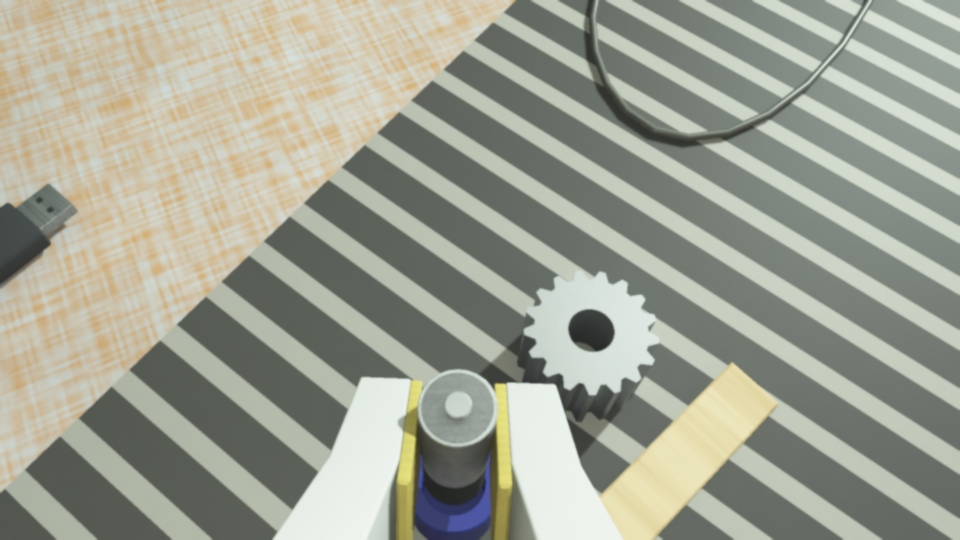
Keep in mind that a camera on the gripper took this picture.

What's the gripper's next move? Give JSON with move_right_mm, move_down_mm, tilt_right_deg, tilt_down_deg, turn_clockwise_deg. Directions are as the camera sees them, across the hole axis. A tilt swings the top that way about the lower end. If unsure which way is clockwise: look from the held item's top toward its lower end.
{"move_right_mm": 0.0, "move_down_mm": 0.2, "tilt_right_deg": 0, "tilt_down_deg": 0, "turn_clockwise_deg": 0}

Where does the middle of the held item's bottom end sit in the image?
(453,474)

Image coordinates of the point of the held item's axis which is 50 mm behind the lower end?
(457,406)

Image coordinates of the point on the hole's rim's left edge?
(421,482)

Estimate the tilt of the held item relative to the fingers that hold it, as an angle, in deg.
52°

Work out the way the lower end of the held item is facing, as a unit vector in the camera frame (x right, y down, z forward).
[-0.04, 0.47, 0.88]

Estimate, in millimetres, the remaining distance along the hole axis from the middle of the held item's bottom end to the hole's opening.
Can't tell exactly from nearly end-on: about 0 to 16 mm. A look from the side would settle it.

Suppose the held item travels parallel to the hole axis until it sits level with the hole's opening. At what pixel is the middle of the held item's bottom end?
(453,481)

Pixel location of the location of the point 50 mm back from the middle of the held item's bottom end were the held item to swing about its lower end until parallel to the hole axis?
(456,406)
